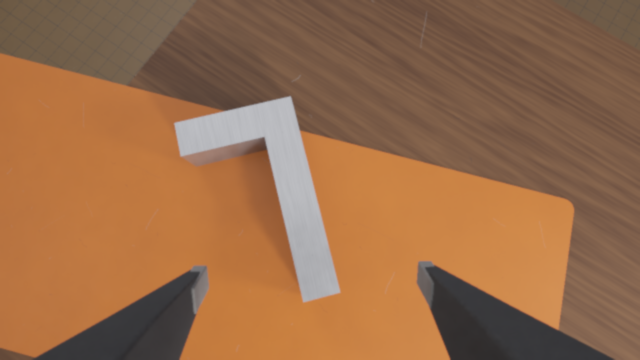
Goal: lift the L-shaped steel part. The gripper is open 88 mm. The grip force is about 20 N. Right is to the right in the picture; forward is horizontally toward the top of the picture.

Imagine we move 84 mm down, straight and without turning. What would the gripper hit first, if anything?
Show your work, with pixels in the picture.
Path of the gripper's tip: (313, 274) to (313, 263)
Height above the table: 133 mm to 48 mm
Nothing is in the way.
Answer: Nothing

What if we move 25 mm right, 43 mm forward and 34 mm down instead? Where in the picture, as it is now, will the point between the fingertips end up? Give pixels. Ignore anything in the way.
(359, 186)

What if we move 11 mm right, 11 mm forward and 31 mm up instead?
(346, 249)

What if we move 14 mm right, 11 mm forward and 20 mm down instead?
(343, 246)

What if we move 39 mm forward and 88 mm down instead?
(313, 204)

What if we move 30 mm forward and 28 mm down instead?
(313, 210)

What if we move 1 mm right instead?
(315, 274)
